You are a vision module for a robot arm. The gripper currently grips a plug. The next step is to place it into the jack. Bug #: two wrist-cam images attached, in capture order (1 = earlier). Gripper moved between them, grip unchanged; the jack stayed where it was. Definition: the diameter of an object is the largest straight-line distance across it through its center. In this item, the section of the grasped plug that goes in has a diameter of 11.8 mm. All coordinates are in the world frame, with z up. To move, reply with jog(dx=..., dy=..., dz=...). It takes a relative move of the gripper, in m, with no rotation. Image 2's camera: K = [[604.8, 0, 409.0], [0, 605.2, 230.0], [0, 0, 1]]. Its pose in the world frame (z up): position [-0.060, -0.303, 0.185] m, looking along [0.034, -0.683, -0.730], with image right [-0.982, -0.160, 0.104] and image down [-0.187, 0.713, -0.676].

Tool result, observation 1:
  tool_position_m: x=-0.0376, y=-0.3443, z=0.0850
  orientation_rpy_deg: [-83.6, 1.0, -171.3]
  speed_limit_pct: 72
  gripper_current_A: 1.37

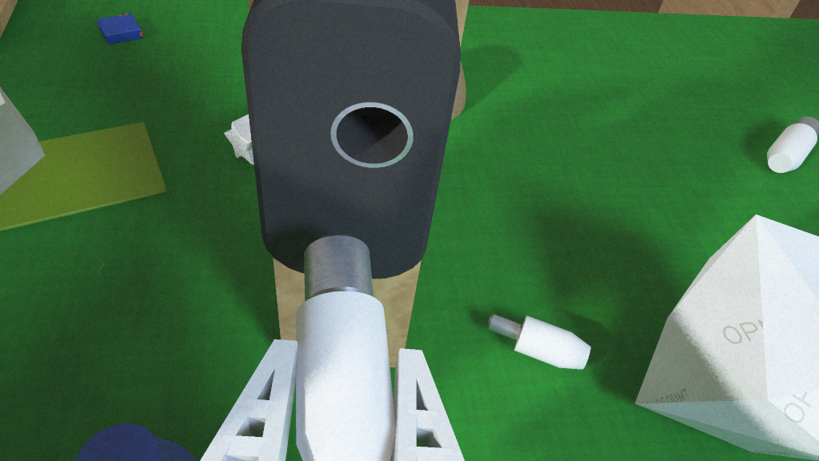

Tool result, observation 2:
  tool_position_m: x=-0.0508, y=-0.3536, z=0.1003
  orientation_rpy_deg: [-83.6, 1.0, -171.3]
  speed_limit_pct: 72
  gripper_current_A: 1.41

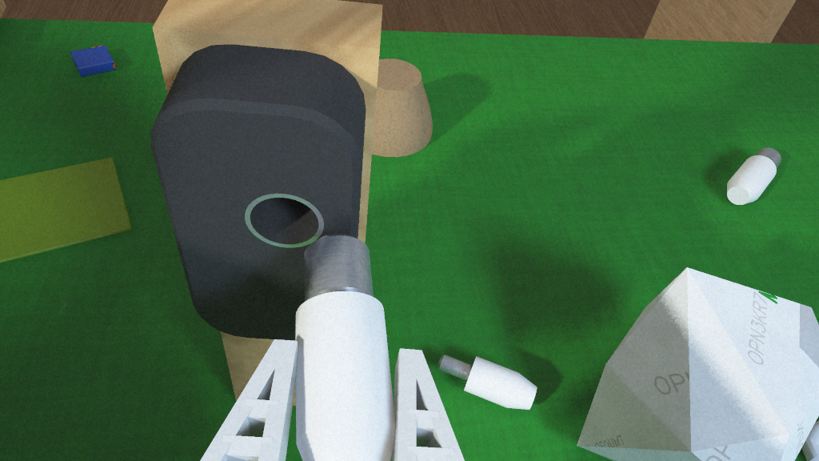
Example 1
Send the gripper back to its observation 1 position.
jog(dx=0.0132, dy=0.0093, dz=-0.0153)
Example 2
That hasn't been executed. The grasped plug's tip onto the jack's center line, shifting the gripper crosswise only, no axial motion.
jog(dx=0.0094, dy=0.0015, dz=0.0036)
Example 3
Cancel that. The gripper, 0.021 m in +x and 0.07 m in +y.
jog(dx=0.0210, dy=0.0700, dz=0.0000)
